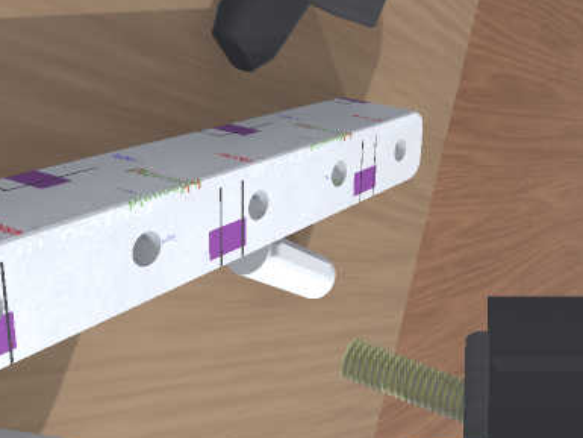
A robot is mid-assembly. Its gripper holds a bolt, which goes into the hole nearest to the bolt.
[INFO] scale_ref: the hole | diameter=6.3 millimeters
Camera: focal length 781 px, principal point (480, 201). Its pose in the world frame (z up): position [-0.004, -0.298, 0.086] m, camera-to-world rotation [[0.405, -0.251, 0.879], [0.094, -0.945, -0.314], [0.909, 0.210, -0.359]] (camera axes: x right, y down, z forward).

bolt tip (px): (349, 357)
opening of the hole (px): (147, 248)
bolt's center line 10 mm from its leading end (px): (412, 381)
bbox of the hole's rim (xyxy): [132, 231, 161, 266]
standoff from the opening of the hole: 46 mm
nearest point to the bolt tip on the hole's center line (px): (378, 320)
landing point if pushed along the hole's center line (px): (111, 278)
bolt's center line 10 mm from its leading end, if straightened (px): (411, 377)

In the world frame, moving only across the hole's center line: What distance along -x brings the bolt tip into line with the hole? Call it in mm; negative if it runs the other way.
-8

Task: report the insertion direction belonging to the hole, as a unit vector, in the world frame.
[0.00, 0.00, -1.00]

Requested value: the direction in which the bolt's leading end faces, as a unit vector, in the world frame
[-0.06, 0.10, -0.99]

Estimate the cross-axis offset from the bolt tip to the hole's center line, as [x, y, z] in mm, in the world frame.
[7.7, 2.6, 0.0]

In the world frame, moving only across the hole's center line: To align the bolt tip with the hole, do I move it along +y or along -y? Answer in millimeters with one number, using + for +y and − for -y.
3

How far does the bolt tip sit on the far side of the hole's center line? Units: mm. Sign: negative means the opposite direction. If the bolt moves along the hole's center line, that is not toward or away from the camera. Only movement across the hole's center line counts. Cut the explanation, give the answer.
-5

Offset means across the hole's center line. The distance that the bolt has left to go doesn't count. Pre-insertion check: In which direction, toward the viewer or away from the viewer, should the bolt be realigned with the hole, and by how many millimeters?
Away from the viewer, 5 mm

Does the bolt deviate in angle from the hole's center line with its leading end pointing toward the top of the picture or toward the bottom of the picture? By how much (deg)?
up, 3°

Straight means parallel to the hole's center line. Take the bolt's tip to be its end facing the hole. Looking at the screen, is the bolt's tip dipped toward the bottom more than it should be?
No

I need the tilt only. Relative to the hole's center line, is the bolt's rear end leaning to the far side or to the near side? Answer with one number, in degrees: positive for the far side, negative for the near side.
6

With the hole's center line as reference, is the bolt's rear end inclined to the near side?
no
